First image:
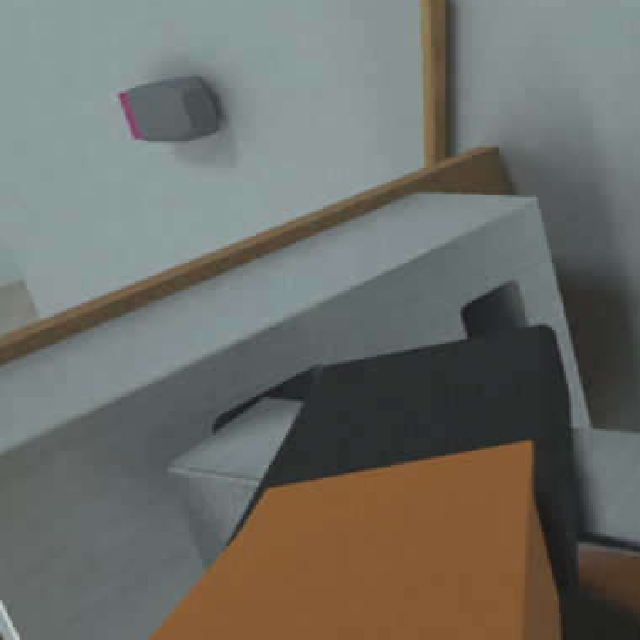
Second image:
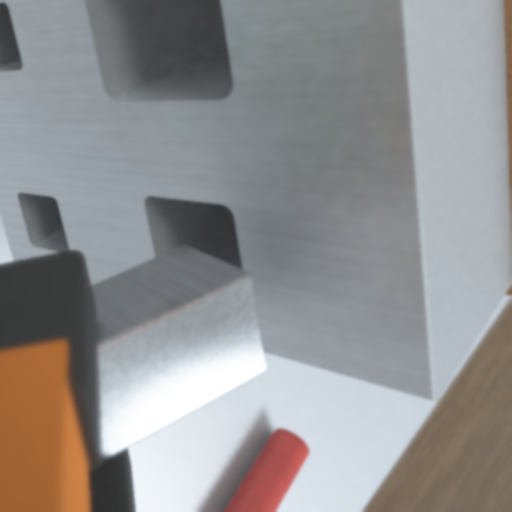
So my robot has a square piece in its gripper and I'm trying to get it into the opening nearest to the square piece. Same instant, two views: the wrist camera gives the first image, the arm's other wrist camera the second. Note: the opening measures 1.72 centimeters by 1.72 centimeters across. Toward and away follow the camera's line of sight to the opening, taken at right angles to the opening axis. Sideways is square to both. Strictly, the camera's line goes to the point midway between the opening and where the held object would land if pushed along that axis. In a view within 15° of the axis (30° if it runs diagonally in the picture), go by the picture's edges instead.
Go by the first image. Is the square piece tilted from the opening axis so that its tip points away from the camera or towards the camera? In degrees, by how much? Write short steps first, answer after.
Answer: Tip at (237,486)
30 mm back along its center line: (448,522)
If it were straight, that would be at (380,576)
The difference has a component of 43.4 px away from the camera
At about 8.1 px/mm, that's 43.4 / 8.1 = 5.4 mm
Its rear end leans asin(5.4 / 30) = 10° that way, so its tip points towards the camera
Answer: 10° towards

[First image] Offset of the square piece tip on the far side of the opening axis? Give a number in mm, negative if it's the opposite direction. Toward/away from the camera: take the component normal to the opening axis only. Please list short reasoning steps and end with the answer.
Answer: The first image: tip at (237,486), opening at (292,446)
The second image: tip at (225,303), opening at (194,249)
Let g be the gap along the axis, d the offset away from the first image's camera, and s the offset downward in the first image
s ≈ 6.9 mm
In the first image it looks -3.3 mm out along the axis: 0.52 g + 0.85 d - 0.05 s = -3.3
In the second image it looks 1.1 mm out along the axis: 0.72 g - 0.03 d - 0.69 s = 1.1
Solving: g = 7.8 mm, d = -8.2 mm
Answer: -8.2
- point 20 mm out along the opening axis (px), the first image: (376,488)
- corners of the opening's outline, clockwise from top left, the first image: (208,421), (329,357), (365,469), (253,540)
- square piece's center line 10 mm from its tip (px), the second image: (167,332)
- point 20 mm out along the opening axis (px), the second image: (110,312)
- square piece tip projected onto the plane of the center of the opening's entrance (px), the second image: (254,278)
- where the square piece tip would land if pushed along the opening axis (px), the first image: (209,468)

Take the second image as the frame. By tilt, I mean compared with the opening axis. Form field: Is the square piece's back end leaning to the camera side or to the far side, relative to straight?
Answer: The back end leans 13° to the far side.

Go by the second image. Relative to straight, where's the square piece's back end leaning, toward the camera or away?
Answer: It's leaning away from the camera.

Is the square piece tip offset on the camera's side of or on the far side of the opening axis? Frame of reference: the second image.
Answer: camera's side

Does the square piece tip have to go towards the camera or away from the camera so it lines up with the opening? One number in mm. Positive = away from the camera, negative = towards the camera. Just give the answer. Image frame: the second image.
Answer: 6.1
